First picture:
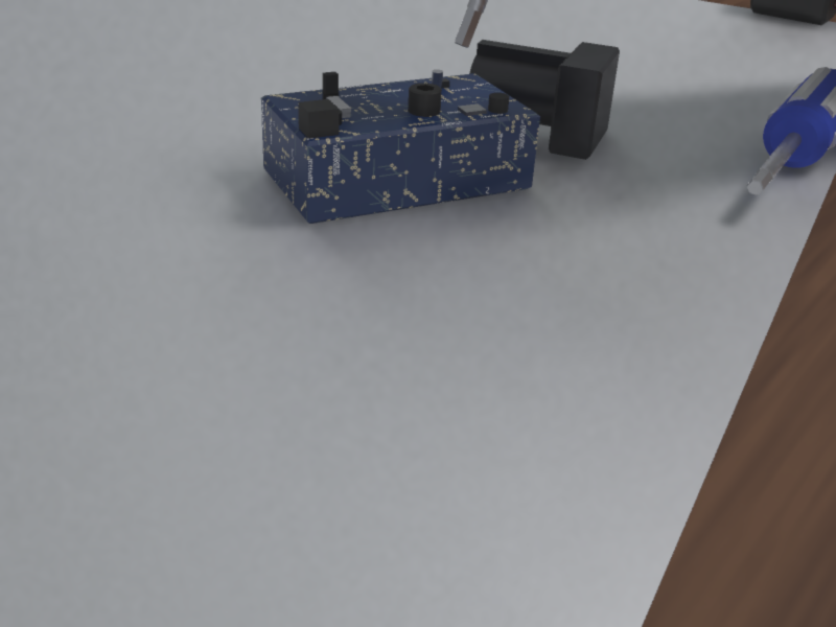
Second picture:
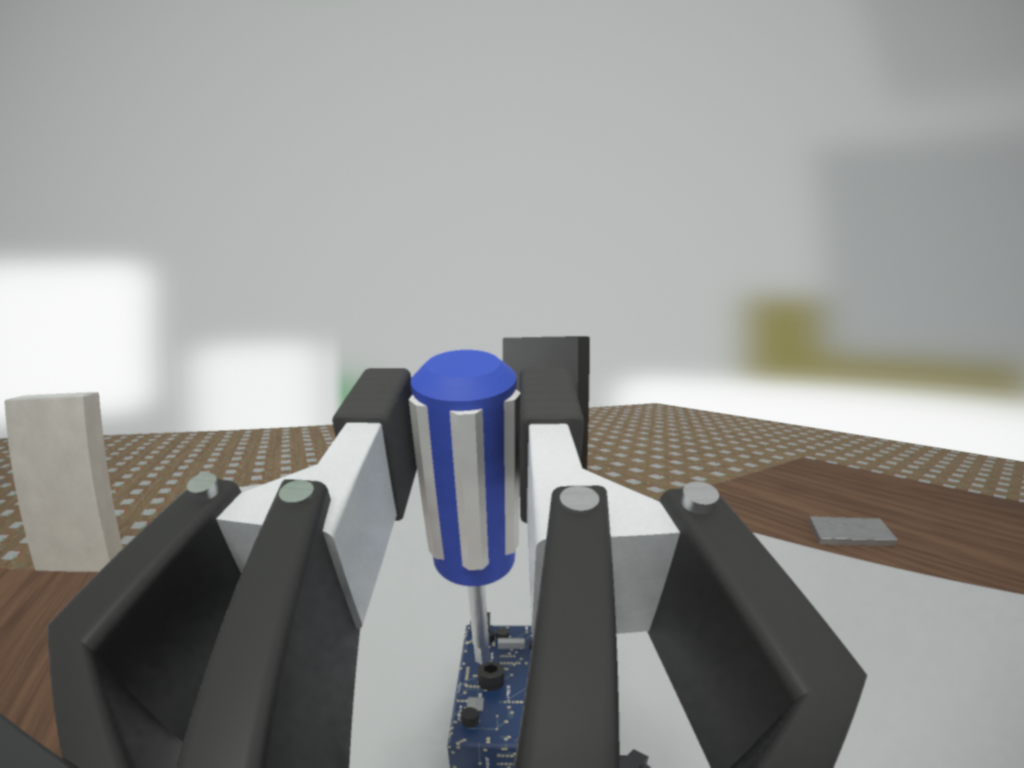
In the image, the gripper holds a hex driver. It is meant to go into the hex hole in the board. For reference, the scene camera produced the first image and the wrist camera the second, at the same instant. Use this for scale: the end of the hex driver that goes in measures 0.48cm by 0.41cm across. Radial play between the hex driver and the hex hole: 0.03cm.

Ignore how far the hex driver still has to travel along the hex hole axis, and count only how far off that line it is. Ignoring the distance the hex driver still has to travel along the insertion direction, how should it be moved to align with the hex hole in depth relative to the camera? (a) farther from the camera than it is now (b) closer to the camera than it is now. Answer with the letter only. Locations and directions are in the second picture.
a

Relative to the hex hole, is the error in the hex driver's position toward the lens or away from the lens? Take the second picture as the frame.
Toward the lens

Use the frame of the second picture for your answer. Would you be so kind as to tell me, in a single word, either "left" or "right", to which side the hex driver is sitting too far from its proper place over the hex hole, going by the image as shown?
left

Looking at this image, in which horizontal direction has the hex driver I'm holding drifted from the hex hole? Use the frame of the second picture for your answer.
To the left.

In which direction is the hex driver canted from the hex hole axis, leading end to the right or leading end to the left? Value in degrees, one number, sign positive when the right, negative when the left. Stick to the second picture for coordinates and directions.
1

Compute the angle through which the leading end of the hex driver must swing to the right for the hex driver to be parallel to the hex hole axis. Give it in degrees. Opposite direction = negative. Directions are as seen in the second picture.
-1

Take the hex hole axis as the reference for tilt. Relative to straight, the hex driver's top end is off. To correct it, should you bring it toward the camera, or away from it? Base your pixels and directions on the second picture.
away

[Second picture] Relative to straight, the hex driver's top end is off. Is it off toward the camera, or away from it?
toward

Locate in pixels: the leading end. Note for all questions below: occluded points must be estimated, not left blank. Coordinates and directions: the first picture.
(461, 45)

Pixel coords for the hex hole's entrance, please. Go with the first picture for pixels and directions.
(425, 87)

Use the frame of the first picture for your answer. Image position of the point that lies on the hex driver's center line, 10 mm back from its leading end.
(475, 9)

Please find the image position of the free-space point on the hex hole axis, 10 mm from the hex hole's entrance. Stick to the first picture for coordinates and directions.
(427, 52)

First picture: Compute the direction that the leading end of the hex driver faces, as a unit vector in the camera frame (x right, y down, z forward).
[-0.36, 0.86, 0.36]

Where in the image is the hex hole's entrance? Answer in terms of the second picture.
(490, 668)

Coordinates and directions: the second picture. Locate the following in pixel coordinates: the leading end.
(482, 658)

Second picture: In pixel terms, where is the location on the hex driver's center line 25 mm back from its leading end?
(478, 613)

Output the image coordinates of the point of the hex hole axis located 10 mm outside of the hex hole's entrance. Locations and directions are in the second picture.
(490, 646)

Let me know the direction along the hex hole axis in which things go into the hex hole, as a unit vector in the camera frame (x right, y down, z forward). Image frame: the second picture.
[0.00, 1.00, 0.09]

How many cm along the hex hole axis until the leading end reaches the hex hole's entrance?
1.2 cm

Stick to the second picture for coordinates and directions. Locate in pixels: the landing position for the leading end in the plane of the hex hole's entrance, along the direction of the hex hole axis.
(483, 685)

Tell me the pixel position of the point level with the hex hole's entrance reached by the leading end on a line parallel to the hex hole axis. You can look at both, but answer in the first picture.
(458, 87)

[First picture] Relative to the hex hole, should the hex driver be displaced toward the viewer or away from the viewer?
Toward the viewer

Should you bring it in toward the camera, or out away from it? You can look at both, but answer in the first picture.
In toward the camera
